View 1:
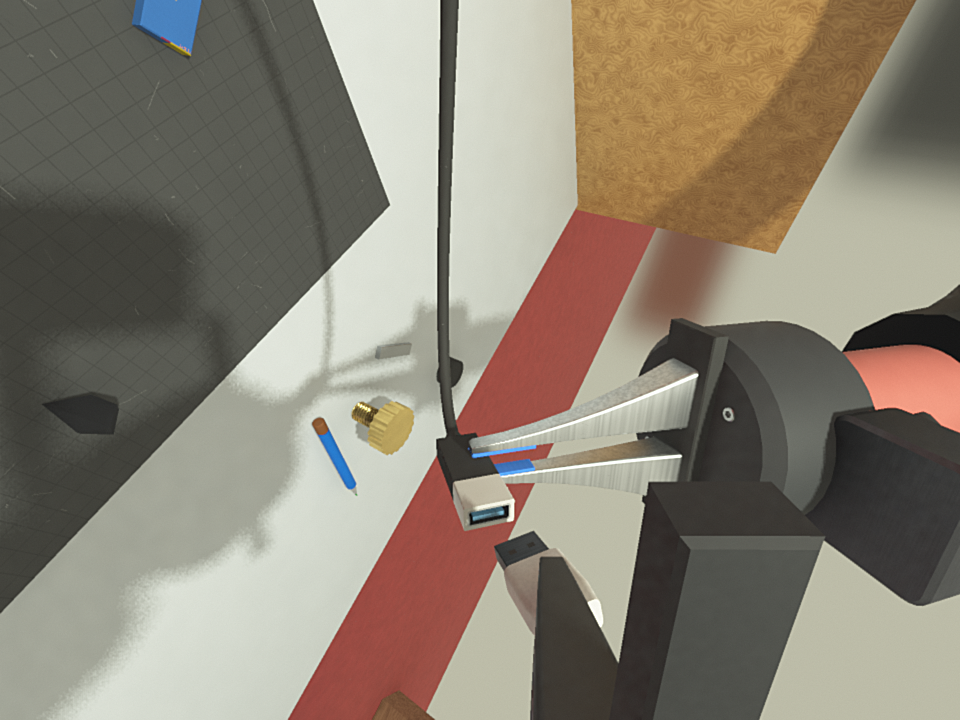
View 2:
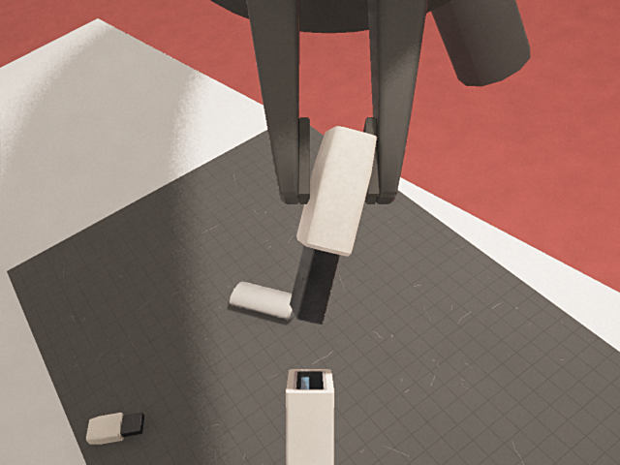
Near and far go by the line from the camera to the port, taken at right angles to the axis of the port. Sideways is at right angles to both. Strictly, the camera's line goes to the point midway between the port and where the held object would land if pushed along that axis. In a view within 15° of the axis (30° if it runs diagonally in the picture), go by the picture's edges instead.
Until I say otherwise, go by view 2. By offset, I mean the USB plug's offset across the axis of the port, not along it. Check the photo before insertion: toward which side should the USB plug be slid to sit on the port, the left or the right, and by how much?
The right, 1 mm
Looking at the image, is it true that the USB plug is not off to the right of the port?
Yes
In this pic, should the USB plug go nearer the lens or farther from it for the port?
Farther
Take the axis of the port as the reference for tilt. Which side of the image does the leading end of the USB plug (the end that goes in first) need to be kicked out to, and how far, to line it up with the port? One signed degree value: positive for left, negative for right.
-14°
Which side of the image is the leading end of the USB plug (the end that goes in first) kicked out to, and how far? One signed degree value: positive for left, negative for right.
14°
